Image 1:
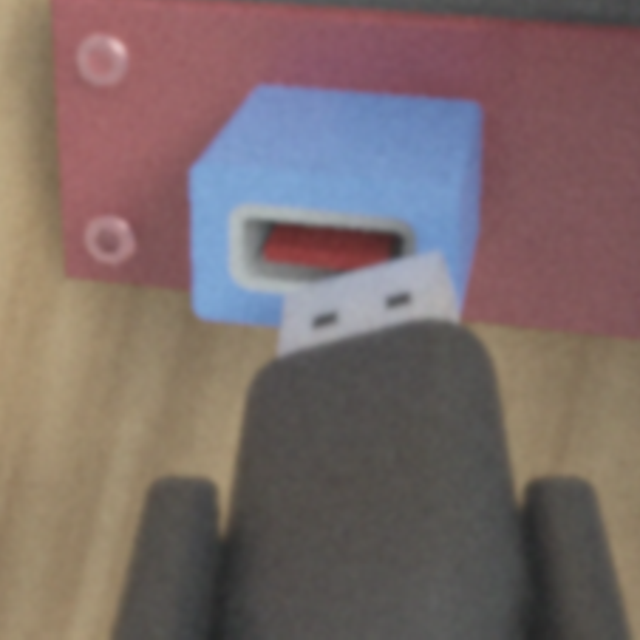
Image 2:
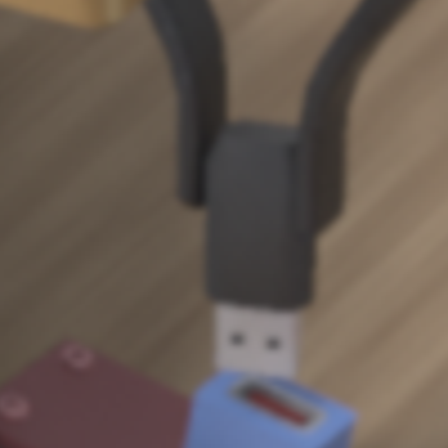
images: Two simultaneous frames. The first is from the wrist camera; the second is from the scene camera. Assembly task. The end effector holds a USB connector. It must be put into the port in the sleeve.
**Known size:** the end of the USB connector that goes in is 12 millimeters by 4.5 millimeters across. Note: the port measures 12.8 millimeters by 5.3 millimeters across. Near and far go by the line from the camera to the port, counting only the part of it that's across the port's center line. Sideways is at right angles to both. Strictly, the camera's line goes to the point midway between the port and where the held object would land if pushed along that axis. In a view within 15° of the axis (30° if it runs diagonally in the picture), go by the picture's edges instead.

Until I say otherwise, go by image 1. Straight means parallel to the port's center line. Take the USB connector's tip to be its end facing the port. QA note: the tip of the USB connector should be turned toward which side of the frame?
Right

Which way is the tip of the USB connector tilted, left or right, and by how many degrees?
Left, 10.2 degrees

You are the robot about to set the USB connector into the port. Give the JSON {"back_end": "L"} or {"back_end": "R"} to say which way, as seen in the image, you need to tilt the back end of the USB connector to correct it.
{"back_end": "L"}

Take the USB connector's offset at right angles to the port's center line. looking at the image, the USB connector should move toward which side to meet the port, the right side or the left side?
the left side

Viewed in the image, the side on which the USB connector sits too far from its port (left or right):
Right

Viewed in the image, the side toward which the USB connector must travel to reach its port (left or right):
Left

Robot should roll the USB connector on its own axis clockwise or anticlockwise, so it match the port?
clockwise

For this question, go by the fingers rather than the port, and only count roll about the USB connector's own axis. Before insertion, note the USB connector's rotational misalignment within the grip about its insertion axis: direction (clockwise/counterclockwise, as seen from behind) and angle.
Counterclockwise, 16.8°

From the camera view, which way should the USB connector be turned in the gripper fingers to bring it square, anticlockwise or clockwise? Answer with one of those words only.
clockwise
